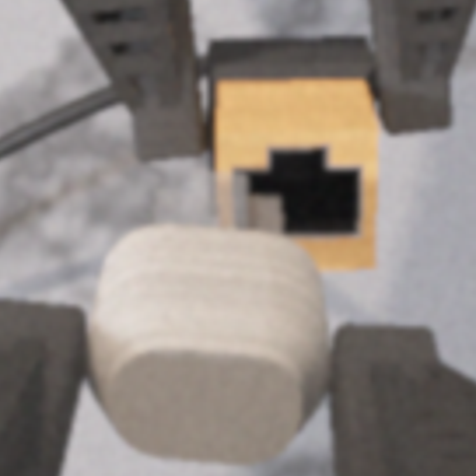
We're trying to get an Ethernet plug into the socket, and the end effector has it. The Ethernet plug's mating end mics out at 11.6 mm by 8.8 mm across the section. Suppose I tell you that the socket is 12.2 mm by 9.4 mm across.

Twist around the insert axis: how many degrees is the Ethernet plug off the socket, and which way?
6°, clockwise
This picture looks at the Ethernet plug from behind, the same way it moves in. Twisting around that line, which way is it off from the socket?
Clockwise.
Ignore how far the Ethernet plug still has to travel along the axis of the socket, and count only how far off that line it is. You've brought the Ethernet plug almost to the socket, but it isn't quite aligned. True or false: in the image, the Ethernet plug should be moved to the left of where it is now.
False
